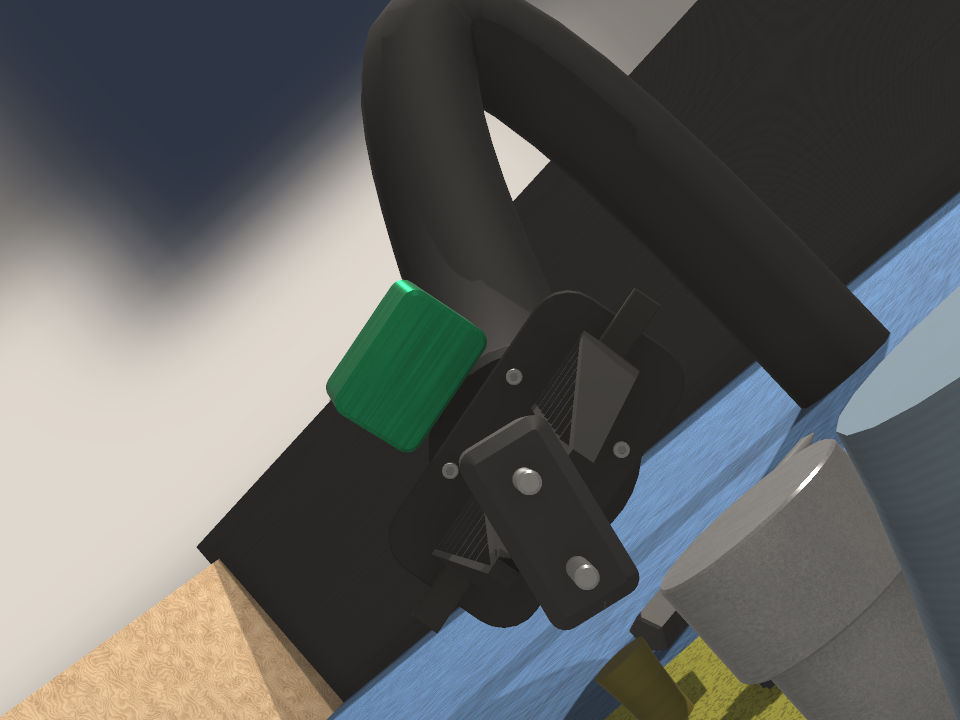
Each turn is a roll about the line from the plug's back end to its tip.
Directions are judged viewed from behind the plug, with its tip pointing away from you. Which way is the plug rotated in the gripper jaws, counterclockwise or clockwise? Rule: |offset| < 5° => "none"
counterclockwise

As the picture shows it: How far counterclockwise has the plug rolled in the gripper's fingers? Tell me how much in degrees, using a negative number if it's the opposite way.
-25

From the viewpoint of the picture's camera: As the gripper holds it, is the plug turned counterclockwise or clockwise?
clockwise

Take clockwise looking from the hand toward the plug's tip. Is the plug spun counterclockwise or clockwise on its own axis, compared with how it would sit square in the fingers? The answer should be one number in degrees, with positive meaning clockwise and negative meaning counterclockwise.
-25
